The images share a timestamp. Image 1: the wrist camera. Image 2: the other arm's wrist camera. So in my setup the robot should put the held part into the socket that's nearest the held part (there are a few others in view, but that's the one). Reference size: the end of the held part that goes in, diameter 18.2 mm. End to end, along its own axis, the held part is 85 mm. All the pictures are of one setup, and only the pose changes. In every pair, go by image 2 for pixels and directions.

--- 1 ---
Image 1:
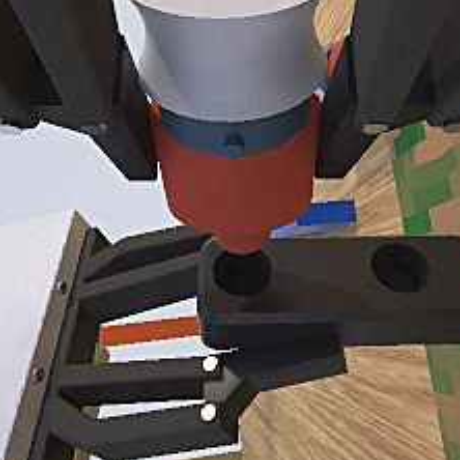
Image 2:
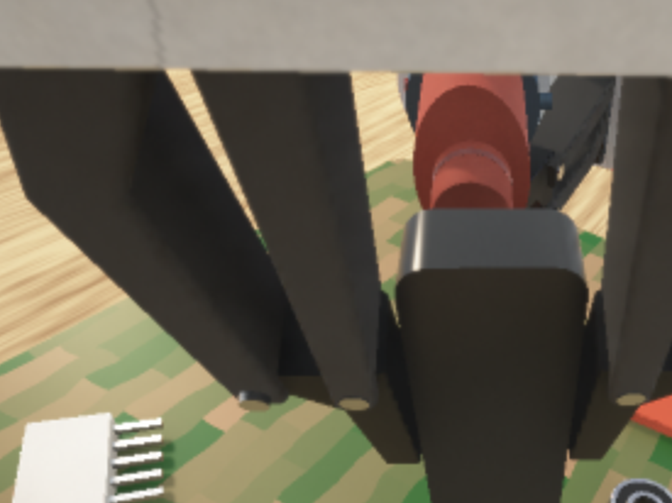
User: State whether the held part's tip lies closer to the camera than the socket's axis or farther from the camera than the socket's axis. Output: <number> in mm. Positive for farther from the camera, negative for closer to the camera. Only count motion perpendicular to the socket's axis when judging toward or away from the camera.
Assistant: -0.1

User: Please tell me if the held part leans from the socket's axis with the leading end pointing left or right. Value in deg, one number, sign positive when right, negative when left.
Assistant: 0

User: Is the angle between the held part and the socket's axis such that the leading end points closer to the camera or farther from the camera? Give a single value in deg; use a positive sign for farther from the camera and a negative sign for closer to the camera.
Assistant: 2

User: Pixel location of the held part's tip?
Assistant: (471,218)

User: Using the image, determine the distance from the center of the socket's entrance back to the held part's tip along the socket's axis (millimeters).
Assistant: 17.6 mm

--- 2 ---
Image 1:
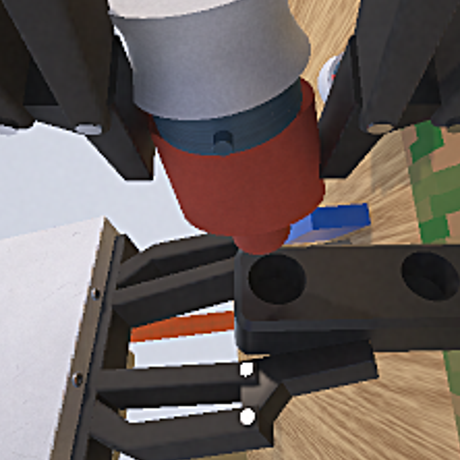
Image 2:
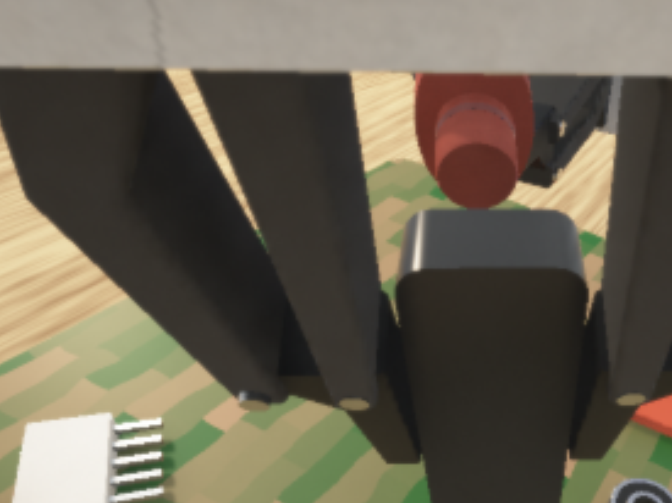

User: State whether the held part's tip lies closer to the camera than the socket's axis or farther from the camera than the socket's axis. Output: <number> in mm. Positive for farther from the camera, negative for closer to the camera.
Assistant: -5.9

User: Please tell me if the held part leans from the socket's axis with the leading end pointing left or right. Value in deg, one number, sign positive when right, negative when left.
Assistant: 2

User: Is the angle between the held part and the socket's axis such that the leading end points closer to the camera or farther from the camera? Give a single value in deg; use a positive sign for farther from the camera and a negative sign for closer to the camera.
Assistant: 11

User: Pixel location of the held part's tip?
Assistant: (477,178)

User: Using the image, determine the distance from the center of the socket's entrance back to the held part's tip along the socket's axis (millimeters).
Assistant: 24.3 mm

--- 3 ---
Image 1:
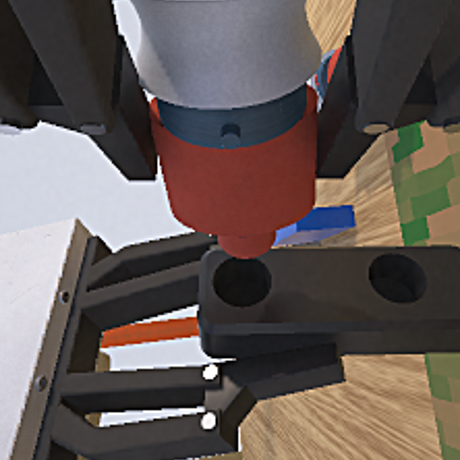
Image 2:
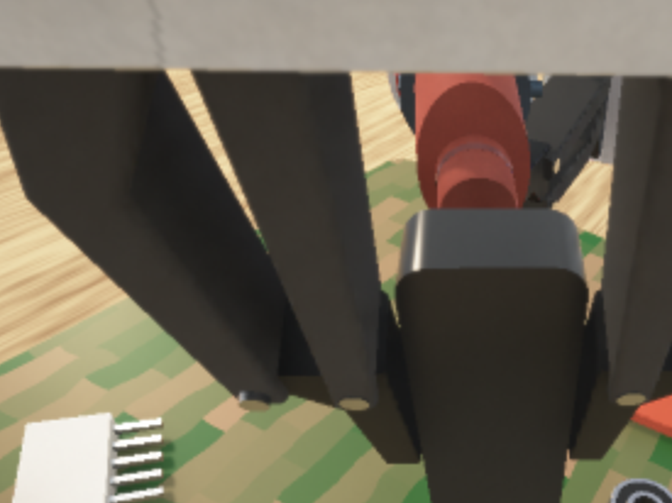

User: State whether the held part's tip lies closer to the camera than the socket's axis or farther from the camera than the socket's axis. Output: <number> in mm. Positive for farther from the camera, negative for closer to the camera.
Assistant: 1.5

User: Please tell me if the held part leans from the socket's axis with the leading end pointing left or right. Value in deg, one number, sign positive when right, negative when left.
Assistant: 4

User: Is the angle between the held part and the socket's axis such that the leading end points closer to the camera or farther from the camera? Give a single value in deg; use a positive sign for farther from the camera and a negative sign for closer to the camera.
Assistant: 4

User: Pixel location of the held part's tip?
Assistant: (478,212)

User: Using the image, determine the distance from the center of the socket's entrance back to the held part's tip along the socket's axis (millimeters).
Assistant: 22.8 mm

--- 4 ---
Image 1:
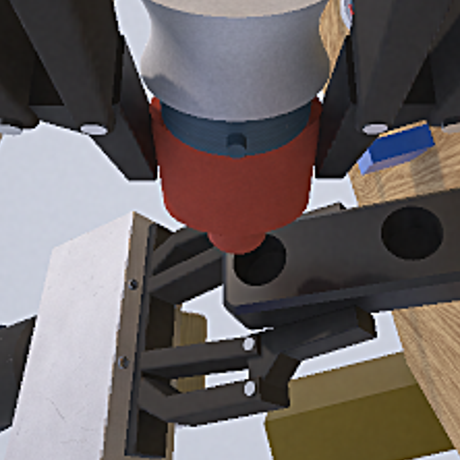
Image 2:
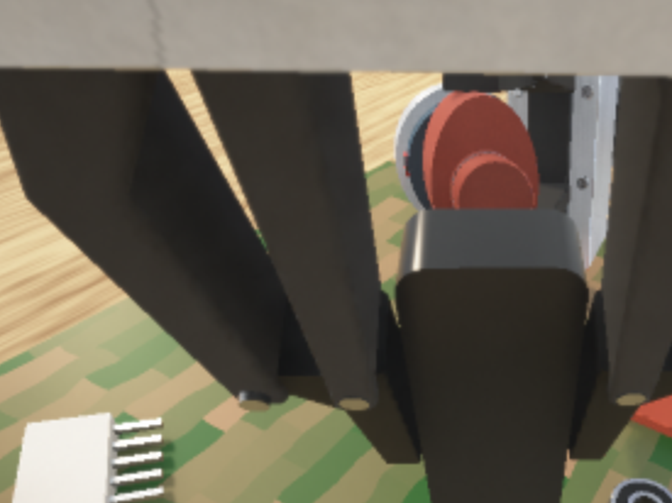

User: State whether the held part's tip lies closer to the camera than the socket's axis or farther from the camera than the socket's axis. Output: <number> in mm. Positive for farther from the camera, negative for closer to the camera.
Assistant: 1.2

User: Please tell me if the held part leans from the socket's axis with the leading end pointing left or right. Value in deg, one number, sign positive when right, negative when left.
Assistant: 9

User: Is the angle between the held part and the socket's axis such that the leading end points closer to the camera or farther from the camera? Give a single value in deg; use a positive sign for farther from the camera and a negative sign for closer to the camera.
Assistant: -20

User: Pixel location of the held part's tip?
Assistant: (496,202)

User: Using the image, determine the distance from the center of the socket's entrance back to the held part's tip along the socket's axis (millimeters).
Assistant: 26.7 mm
